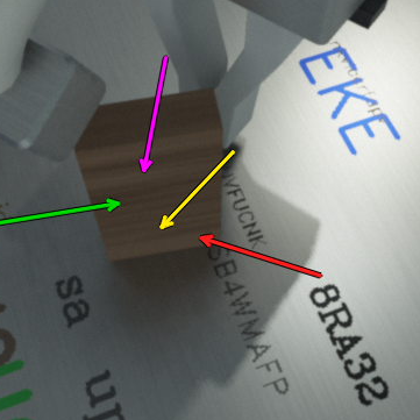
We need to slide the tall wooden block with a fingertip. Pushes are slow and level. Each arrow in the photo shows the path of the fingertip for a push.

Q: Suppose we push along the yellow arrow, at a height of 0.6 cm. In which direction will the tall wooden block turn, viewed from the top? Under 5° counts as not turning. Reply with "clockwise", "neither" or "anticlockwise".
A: clockwise
